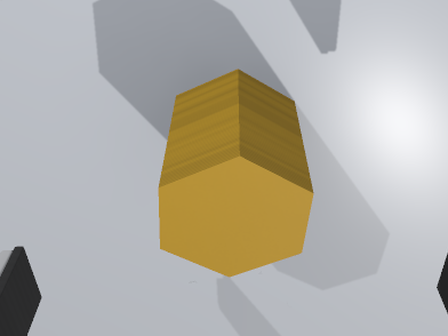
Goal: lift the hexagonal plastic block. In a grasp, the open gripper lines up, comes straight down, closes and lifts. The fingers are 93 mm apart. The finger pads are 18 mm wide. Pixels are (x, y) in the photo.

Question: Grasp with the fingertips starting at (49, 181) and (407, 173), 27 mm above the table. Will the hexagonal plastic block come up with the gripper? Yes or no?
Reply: Yes
